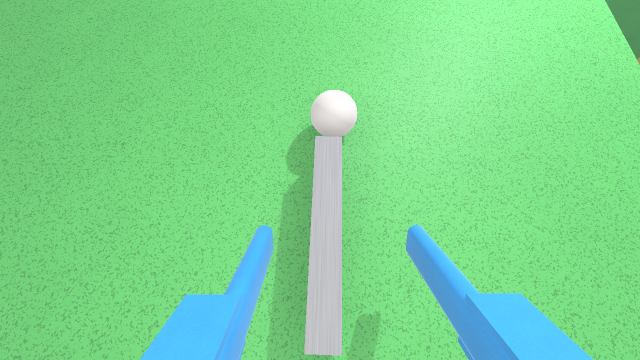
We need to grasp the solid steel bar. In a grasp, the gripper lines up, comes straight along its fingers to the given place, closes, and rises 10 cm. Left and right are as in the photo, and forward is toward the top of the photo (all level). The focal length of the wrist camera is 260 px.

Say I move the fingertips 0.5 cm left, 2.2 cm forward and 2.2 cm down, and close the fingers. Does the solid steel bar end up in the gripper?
Yes

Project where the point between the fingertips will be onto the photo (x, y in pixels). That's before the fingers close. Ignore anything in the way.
[329, 214]

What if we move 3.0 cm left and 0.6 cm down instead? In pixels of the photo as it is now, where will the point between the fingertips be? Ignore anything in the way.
[290, 241]

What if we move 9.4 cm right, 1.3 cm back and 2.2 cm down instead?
[482, 266]
